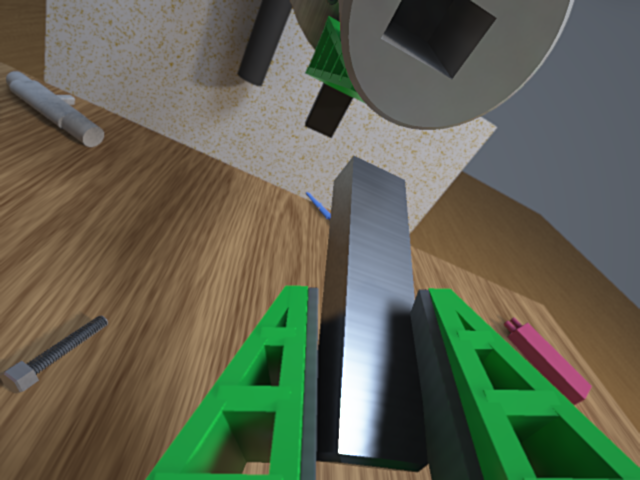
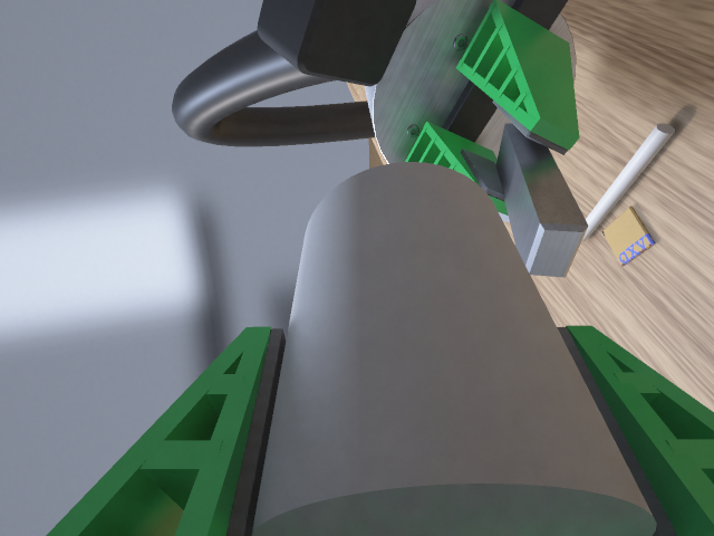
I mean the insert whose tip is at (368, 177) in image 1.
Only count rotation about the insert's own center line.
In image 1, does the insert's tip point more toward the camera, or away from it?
Away
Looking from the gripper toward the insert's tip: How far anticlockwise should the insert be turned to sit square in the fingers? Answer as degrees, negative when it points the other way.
26
